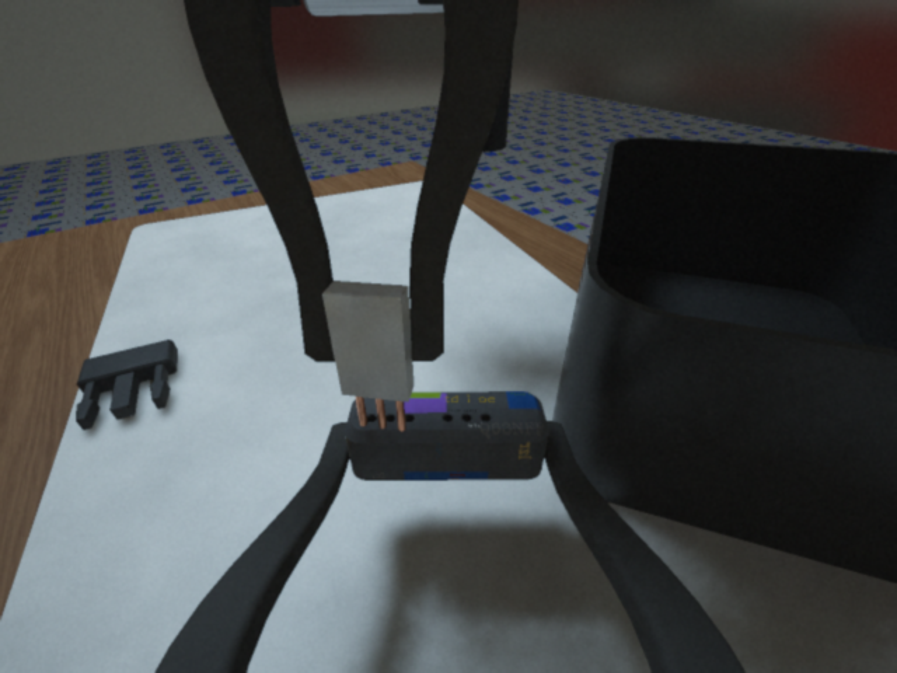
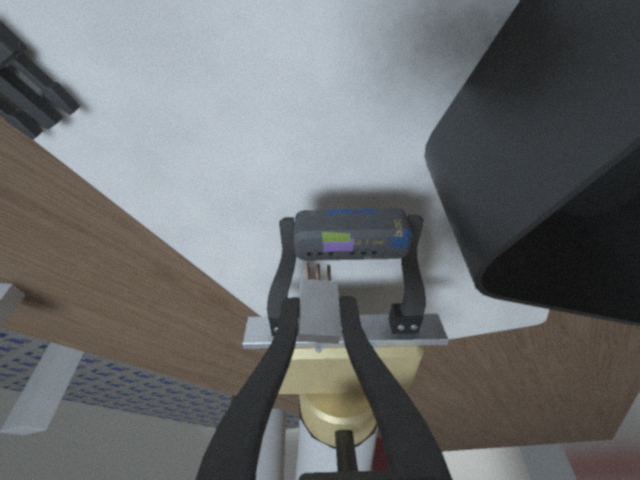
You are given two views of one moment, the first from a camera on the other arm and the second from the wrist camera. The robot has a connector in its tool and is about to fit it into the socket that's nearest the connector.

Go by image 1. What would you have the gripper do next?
Twist the connector 10° counterclockwise, as seen from its tail end. Shift the connector 2 mm right and 5 mm away from the camera. Then guide it straight in.
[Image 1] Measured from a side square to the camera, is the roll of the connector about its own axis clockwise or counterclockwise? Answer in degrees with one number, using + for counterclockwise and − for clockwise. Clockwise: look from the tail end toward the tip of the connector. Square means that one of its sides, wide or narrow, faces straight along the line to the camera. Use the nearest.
-21
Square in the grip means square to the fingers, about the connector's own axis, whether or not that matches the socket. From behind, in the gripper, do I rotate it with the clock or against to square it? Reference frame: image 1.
against
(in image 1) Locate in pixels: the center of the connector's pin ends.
(382, 425)
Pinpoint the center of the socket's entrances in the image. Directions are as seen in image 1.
(390, 417)
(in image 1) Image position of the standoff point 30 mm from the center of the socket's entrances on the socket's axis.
(380, 321)
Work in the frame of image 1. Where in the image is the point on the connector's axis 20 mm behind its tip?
(375, 362)
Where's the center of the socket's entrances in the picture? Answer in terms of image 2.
(320, 254)
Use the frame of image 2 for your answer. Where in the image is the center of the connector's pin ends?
(318, 264)
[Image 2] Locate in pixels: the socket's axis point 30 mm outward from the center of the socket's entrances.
(322, 308)
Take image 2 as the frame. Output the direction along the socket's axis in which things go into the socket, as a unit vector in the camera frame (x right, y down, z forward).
[-0.01, -0.72, 0.70]
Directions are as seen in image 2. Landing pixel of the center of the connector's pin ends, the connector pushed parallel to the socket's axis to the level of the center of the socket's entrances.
(318, 261)
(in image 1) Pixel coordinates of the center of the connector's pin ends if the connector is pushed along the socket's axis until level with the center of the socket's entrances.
(383, 431)
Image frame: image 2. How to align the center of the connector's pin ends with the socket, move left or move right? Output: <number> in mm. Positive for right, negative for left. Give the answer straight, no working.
1
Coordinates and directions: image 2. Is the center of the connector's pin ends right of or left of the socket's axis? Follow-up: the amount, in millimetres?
1 mm left
